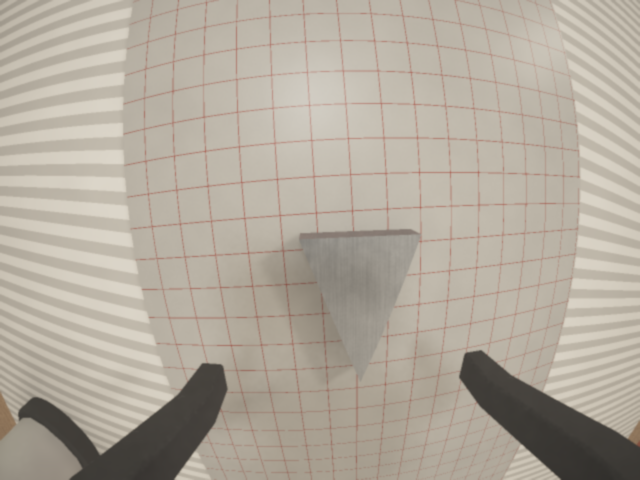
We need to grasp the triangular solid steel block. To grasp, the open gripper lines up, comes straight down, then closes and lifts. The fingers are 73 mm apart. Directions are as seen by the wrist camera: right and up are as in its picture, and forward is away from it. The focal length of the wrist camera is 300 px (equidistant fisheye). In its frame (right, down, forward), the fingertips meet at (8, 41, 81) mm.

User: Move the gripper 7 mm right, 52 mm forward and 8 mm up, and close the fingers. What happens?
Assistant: It's held firmly, and lifts cleanly.
